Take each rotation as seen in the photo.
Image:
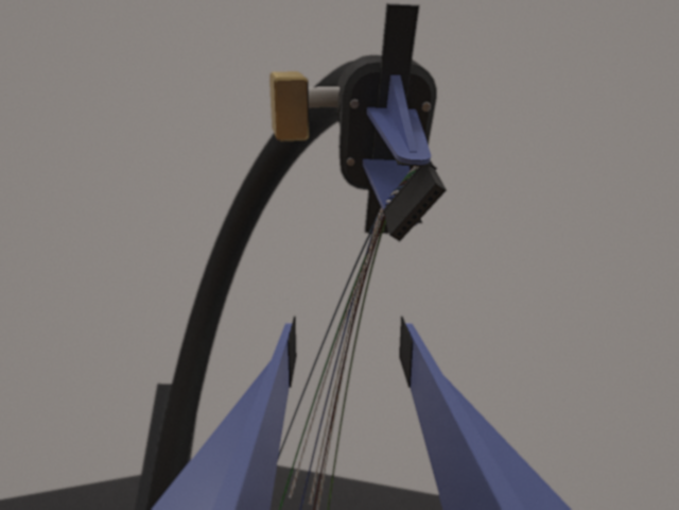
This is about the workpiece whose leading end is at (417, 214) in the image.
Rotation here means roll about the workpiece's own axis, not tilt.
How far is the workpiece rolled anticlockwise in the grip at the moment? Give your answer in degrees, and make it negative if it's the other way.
-32
